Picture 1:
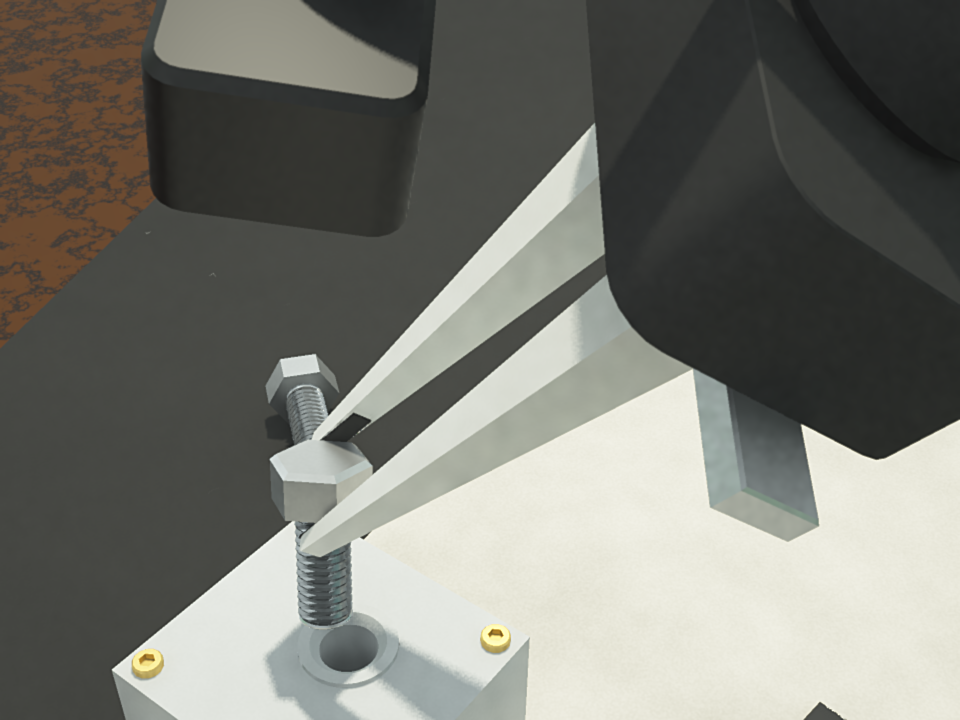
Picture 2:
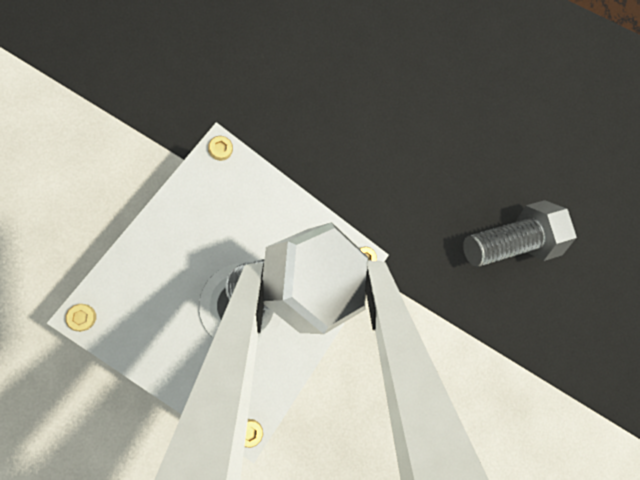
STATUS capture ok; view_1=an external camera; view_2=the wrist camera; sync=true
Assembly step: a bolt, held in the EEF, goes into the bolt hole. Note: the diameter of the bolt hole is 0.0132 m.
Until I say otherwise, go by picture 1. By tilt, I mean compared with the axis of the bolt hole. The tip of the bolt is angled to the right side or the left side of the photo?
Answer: It is angled to the left side.

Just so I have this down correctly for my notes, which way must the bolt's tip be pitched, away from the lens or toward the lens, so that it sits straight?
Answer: Away
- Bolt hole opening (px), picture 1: [348, 642]
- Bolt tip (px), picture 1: [325, 615]
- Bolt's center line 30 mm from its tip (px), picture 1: [321, 491]
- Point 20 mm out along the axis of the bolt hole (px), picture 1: [342, 580]
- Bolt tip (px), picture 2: [246, 286]
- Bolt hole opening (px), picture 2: [242, 305]
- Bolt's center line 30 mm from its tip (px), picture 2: [309, 279]
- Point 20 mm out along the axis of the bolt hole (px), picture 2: [253, 303]
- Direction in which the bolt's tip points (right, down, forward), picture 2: [-0.54, 0.14, 0.83]
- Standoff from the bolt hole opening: 9 mm
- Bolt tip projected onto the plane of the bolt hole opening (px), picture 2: [242, 288]
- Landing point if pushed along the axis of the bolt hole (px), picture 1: [328, 642]
